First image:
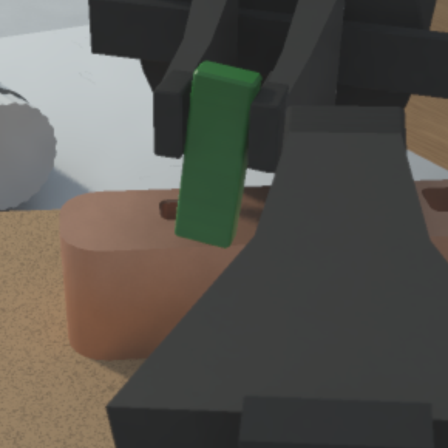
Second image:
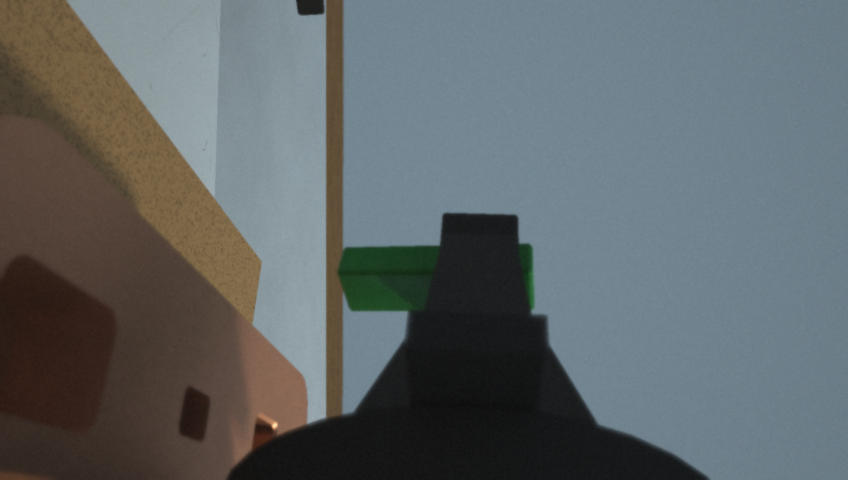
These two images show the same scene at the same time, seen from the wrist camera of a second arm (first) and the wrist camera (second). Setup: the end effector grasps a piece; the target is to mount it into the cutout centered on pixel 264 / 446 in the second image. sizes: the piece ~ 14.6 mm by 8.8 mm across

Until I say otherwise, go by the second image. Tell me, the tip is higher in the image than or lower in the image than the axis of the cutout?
higher
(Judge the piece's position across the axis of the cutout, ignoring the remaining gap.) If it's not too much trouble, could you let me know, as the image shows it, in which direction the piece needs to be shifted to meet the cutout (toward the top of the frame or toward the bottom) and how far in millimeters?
Toward the bottom of the frame, 37.7 mm
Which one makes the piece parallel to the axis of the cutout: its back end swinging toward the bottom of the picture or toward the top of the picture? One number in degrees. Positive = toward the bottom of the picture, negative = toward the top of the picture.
1
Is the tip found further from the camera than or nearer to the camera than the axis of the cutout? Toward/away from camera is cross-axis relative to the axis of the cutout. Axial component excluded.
further
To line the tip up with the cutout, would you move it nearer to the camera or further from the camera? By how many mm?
nearer, 8.7 mm
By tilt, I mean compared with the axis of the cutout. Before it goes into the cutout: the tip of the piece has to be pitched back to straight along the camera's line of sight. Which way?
Toward the lens
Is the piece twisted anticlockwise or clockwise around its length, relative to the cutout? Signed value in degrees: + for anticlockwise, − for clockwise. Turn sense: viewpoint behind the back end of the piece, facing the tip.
-22
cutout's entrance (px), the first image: (190, 208)
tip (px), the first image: (205, 235)
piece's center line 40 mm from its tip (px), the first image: (226, 87)
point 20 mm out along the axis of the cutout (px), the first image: (190, 147)
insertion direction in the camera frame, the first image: [-0.05, 0.82, 0.57]
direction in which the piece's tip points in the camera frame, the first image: [-0.15, 0.82, 0.55]
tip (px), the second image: (346, 279)
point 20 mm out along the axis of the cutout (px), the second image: (356, 450)
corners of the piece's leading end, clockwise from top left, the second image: (342, 249), (354, 286), (349, 309), (336, 272)
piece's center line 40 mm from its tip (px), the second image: (516, 277)
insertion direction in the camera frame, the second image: [-1.00, -0.02, 0.08]
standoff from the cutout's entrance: 14.1 mm
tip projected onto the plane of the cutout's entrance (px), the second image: (287, 277)
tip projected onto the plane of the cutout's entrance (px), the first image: (204, 282)
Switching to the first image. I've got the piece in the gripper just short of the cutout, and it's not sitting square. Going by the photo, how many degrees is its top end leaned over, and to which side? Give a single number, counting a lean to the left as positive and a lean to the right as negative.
-6°
